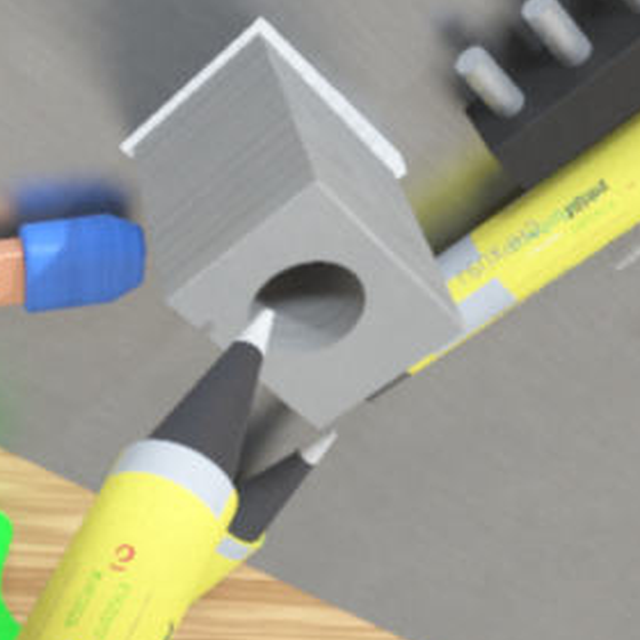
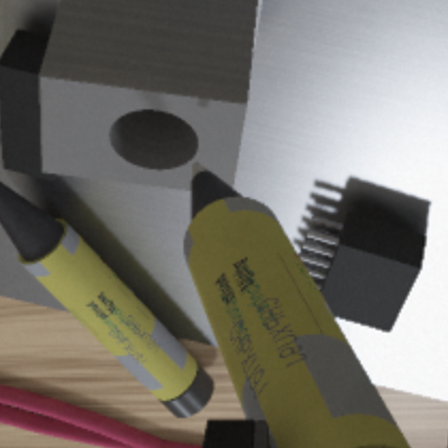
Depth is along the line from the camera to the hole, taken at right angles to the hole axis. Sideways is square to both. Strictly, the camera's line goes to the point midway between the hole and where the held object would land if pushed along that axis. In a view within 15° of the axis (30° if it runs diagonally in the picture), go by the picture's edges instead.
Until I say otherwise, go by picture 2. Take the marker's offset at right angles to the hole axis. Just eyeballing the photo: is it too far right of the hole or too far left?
It's too far right.

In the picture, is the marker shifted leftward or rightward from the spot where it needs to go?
It's shifted rightward.

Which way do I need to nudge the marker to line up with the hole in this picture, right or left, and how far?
Left, 8.6 mm

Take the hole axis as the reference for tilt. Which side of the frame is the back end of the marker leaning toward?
Right

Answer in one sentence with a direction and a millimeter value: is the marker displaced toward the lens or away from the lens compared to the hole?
It is displaced 2.3 mm toward the lens.

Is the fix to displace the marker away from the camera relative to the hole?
Yes

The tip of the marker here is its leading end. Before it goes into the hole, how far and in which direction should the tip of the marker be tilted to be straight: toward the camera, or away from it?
28° toward the camera

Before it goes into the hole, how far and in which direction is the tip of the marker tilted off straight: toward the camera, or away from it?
28° away from the camera
